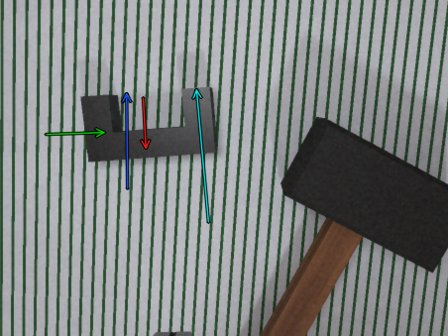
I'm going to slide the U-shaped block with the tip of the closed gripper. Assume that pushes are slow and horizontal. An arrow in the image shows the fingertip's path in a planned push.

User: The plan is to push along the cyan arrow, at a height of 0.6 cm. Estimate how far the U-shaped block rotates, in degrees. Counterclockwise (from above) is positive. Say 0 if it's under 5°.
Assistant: 46
